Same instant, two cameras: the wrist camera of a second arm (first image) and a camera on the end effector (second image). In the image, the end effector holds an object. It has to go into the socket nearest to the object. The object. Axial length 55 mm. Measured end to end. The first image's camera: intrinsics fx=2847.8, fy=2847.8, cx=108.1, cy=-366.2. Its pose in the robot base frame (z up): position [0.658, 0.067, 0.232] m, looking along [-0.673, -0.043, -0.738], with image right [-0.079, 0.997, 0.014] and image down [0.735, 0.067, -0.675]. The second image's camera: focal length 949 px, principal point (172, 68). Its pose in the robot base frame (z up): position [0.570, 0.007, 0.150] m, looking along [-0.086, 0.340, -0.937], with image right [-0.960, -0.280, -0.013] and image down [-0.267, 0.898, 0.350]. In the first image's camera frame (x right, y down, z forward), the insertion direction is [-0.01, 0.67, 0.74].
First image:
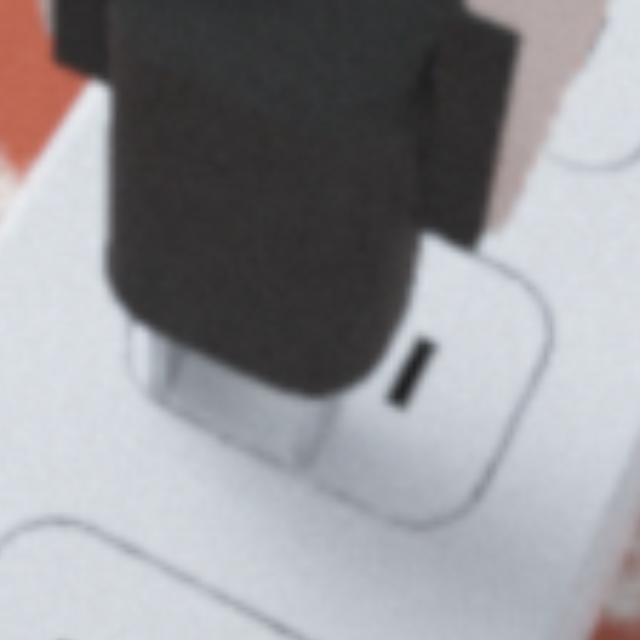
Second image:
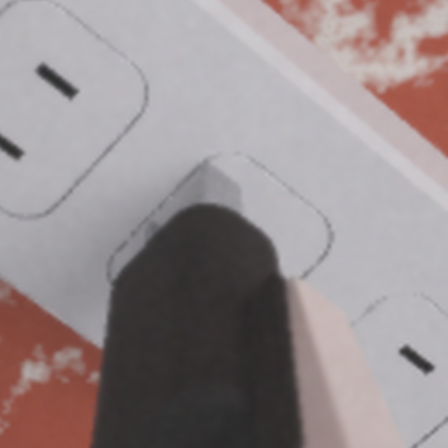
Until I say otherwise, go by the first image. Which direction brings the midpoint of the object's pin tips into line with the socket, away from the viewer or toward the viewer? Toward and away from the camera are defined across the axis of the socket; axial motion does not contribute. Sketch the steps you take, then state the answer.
The first image: tip at (245, 401), socket at (339, 337)
The second image: tip at (192, 205), socket at (218, 256)
Let g be the gap along the axis, d the offset away from the first image's camera, and s the offset to the right in the first image
s ≈ -6.8 mm
In the first image it looks -6.1 mm out along the axis: 0.49 g + 0.87 d + 0.03 s = -6.1
In the second image it looks -3.4 mm across the axis (right is positive): 0.91 d - 0.42 s = -3.4
Solving: g = 0.2 mm, d = -6.9 mm
Final answer: away

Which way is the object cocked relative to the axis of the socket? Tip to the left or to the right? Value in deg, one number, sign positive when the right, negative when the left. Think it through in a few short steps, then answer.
Tip at (245, 401)
50 mm back along its center line: (282, 40)
If it were straight, that would be at (282, 40)
The difference has a component of 0.0 px to the left
At about 15.19 px/mm, that's 0.0 / 15.19 = 0.0 mm
Its back end leans asin(0.0 / 50) = 0° that way
Final answer: 0

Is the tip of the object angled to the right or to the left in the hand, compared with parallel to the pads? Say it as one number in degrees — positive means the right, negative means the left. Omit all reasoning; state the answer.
0

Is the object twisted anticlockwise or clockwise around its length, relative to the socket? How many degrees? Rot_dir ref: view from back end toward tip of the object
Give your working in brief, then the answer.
Across its tip, its midline runs from (164, 362) to (326, 440)
Matched to the socket, that would run from (165, 361) to (326, 441)
So it's rolled about 1° anticlockwise
Final answer: 1° anticlockwise
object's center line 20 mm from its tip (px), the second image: (193, 280)
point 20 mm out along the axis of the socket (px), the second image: (223, 337)
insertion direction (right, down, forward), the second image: [0.01, -0.35, 0.94]
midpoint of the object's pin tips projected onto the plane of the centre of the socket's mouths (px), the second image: (192, 204)
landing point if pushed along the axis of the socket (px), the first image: (245, 402)
